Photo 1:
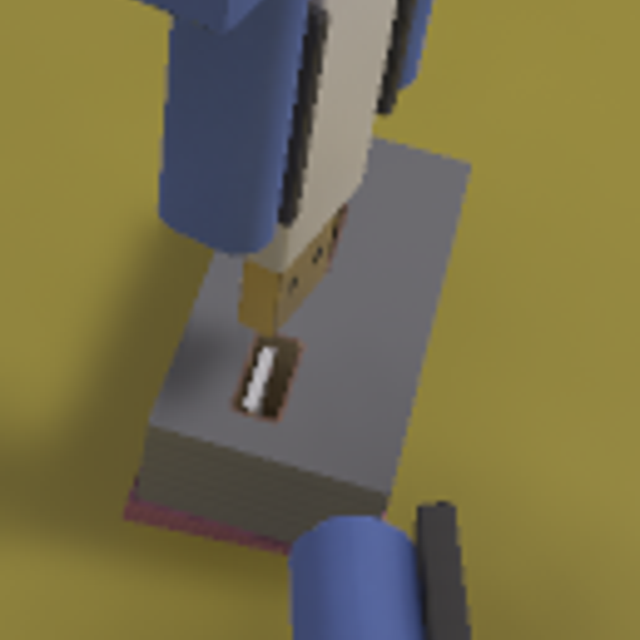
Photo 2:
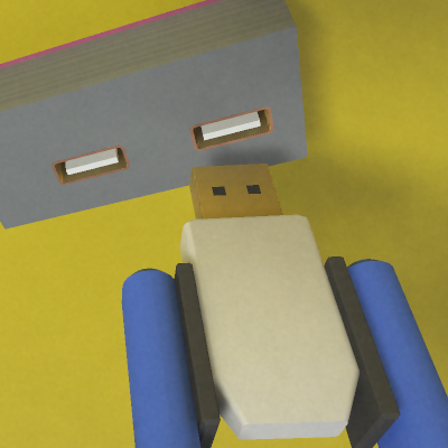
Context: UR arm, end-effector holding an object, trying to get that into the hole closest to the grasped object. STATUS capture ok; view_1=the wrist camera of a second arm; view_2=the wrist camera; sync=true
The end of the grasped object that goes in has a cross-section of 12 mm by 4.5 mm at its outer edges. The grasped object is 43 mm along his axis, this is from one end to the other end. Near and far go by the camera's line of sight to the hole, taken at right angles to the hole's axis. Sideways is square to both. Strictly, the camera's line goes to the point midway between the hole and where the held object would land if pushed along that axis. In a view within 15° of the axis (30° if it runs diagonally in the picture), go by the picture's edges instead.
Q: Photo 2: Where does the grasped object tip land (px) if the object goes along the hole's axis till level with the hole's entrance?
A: (217, 136)
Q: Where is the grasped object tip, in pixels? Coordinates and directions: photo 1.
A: (281, 299)
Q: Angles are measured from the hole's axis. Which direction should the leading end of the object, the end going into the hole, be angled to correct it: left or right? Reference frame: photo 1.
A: left
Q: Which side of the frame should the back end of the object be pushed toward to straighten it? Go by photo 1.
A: Right
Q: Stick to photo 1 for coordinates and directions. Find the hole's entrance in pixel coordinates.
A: (268, 375)
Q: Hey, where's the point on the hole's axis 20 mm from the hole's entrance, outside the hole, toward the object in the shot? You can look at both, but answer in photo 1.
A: (299, 245)
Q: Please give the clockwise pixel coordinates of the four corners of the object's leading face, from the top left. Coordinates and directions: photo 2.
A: (191, 166), (267, 162), (262, 181), (188, 185)
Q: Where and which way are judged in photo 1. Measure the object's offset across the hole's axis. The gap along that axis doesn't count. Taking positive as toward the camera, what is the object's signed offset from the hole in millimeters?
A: -2.5 mm
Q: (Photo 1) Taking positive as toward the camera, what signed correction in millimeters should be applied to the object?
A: +2.5 mm
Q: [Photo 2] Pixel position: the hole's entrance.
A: (231, 129)
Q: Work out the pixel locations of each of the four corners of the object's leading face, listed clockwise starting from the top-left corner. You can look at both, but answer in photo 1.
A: (289, 260), (325, 276), (271, 340), (235, 322)
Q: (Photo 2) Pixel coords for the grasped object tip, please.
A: (227, 173)
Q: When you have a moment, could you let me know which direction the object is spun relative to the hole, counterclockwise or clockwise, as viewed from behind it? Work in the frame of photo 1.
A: Clockwise
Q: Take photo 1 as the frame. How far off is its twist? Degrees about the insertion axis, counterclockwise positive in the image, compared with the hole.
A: -16.1
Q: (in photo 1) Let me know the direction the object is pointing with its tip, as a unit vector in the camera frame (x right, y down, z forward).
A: [-0.08, 0.65, 0.75]
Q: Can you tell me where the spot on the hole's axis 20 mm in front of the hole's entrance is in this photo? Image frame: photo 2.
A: (255, 214)
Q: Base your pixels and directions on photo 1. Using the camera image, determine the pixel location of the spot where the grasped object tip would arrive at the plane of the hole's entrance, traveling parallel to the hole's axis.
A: (267, 358)
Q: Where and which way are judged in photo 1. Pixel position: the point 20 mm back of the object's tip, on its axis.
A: (303, 154)
